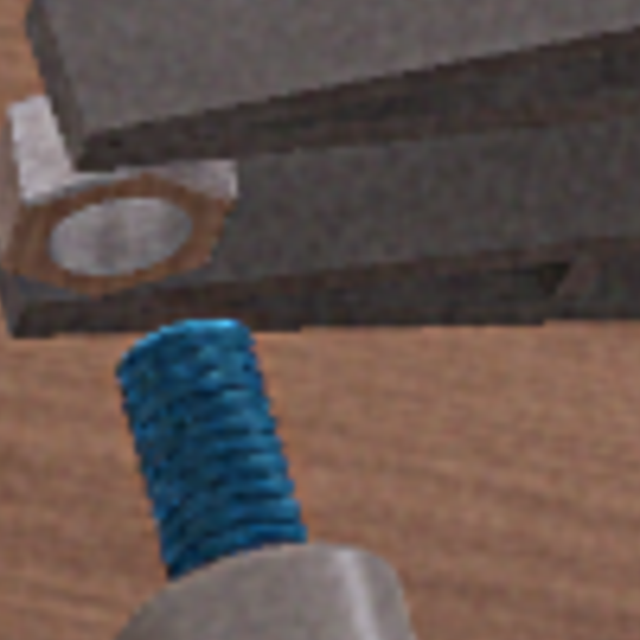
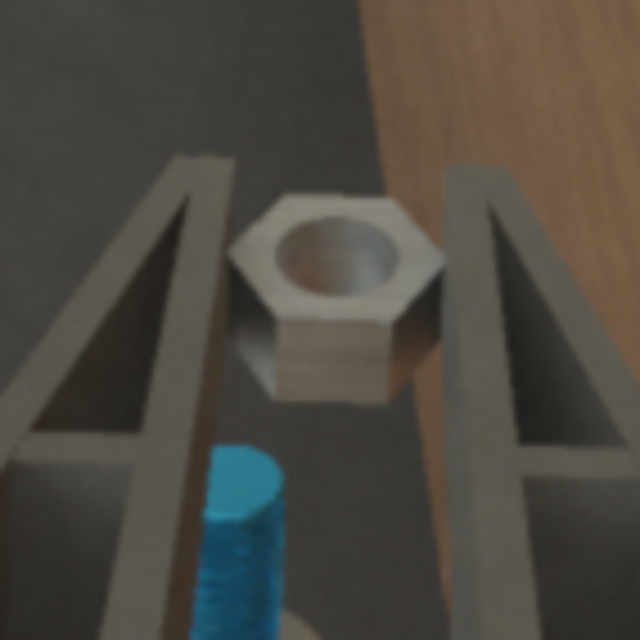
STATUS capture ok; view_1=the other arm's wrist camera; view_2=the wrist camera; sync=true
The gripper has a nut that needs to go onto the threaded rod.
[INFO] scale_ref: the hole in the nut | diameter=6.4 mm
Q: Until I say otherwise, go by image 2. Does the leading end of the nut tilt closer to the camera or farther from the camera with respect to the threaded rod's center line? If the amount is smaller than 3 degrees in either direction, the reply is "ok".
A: Farther

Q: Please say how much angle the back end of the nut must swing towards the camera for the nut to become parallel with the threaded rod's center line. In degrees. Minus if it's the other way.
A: -5.1

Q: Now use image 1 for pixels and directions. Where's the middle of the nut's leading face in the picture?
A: (119, 237)

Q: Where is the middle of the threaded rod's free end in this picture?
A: (183, 352)

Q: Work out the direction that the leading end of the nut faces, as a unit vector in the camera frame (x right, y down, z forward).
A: [0.20, 0.78, -0.60]

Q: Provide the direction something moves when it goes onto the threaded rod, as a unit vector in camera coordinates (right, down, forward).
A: [0.28, 0.78, -0.56]

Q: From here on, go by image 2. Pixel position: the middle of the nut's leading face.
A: (332, 340)

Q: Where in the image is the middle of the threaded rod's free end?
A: (228, 479)

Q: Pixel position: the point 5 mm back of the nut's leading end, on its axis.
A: (337, 257)

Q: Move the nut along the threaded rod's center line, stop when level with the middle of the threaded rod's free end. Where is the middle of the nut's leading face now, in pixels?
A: (326, 487)

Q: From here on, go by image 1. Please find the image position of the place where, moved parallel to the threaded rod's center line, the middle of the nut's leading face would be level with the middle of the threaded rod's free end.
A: (165, 411)

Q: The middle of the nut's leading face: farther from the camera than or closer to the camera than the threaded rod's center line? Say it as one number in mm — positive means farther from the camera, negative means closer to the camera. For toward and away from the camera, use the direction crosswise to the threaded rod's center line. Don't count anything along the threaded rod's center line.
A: 4.9

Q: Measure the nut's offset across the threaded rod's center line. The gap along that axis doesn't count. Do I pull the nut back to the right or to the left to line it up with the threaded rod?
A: right

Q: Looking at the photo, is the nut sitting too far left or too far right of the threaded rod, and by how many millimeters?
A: Too far left, 1.3 mm
